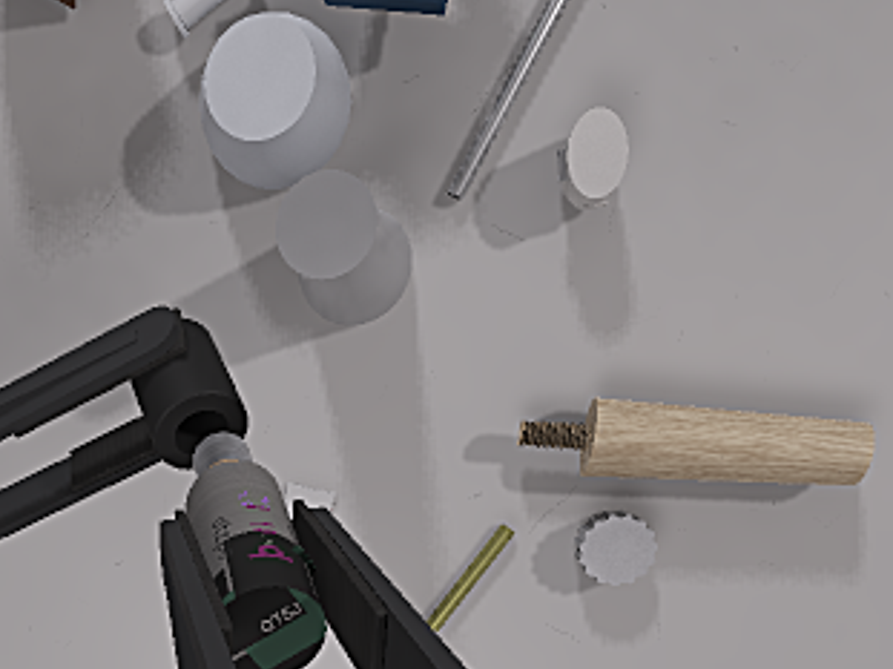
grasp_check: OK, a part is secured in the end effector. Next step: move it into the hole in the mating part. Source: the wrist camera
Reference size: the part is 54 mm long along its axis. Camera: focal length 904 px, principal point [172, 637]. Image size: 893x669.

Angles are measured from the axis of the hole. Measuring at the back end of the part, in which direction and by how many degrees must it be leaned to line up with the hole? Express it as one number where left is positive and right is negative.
-4°
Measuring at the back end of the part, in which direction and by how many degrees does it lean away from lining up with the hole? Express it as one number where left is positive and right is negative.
+4°
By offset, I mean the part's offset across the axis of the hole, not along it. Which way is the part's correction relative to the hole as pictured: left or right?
Left
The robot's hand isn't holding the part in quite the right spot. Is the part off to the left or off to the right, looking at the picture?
It's off to the right.
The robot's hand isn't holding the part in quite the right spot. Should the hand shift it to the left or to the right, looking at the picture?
It should shift it to the left.
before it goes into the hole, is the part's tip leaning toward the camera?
no
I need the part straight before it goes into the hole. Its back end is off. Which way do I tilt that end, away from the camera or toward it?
Away from the camera.
